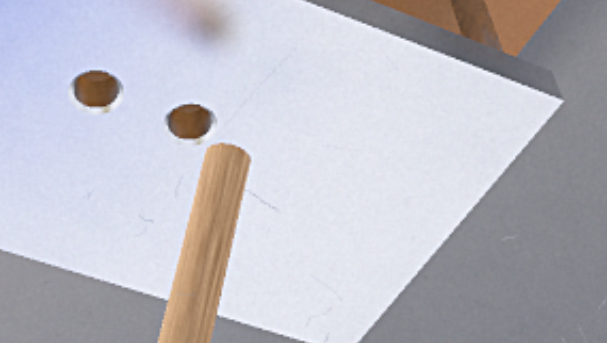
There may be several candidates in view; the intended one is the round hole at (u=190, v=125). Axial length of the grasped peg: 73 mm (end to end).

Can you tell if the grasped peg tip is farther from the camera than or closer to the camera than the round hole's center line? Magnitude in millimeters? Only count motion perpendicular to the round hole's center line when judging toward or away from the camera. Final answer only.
closer, 6 mm
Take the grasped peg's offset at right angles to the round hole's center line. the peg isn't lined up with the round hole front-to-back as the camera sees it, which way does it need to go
back, away from the camera
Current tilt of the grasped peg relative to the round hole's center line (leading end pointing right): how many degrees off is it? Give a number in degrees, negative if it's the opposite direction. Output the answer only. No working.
15
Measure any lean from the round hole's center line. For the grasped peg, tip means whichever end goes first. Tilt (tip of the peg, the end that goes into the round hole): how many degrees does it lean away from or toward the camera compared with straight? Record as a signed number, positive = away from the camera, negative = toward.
-13°
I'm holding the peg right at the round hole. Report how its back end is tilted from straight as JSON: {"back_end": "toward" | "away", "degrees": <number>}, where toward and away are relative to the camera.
{"back_end": "away", "degrees": 13}
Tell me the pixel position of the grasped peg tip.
(228, 157)
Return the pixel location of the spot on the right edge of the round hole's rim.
(212, 123)
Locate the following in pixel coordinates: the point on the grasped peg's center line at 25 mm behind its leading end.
(189, 321)
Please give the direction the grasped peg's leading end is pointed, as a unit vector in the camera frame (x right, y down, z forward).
[0.23, -0.81, 0.53]
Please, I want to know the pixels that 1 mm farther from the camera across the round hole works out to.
5.4
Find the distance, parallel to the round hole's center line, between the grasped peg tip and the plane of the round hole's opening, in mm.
15 mm
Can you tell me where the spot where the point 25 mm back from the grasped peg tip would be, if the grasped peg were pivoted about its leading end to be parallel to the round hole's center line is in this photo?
(241, 296)
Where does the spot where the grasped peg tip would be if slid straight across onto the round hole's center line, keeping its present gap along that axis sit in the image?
(194, 194)
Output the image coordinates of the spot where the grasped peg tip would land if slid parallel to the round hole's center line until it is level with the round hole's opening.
(221, 89)
